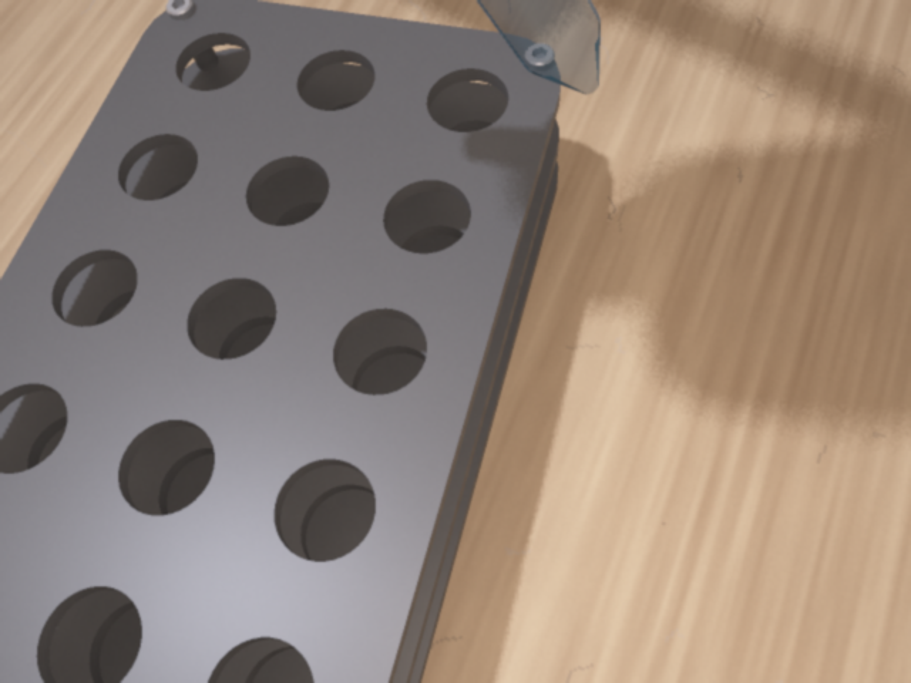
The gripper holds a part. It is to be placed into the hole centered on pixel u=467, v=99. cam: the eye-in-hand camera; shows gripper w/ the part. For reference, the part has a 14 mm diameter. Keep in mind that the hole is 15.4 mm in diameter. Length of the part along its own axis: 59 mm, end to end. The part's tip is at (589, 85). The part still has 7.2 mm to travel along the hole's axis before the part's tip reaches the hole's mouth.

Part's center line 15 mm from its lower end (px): (553, 29)
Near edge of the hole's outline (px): (466, 132)
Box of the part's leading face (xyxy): [580, 77, 599, 94]
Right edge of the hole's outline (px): (508, 97)
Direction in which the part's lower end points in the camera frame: [0.52, 0.35, 0.78]
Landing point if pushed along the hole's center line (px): (587, 114)

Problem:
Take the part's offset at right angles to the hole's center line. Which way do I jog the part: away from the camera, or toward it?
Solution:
away

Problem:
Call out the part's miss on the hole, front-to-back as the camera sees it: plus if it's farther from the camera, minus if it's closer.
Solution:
-5 mm

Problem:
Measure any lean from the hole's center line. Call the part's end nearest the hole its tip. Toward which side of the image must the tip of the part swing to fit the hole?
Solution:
Left

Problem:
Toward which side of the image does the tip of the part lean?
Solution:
Right

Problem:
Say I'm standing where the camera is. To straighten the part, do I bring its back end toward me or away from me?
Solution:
Away

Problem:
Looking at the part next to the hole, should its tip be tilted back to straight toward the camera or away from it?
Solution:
Its tip should be tilted back toward the camera.
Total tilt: 25 degrees
